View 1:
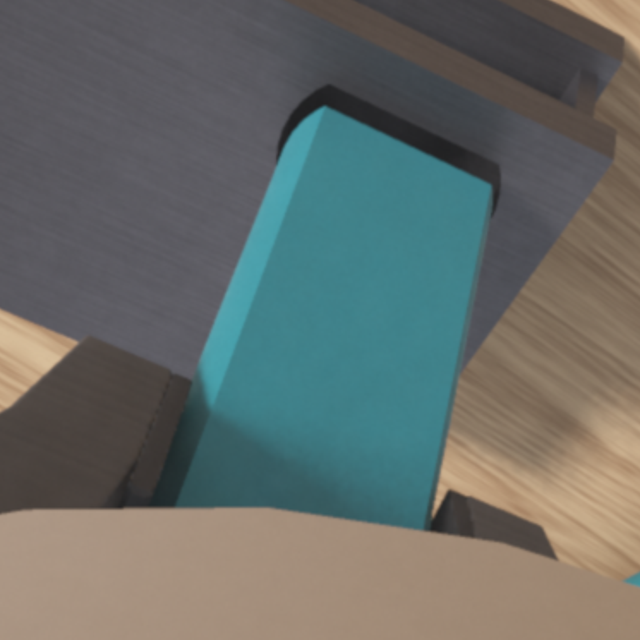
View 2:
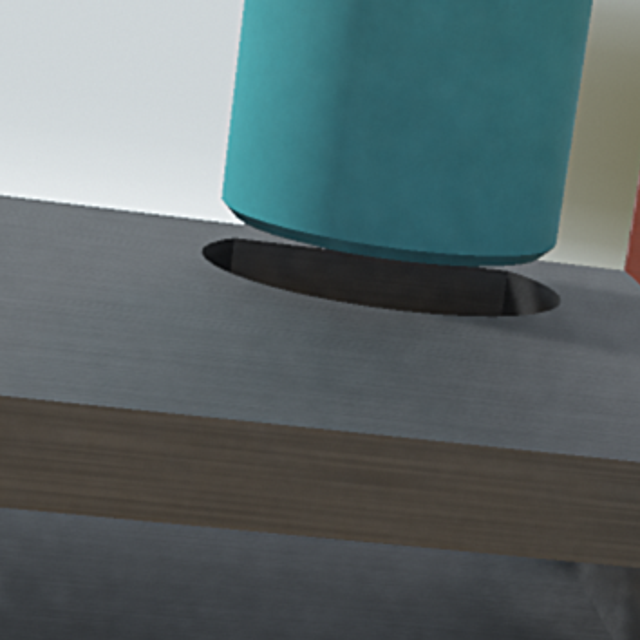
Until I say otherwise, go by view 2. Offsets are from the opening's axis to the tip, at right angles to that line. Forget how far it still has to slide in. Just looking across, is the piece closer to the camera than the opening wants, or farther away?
farther away
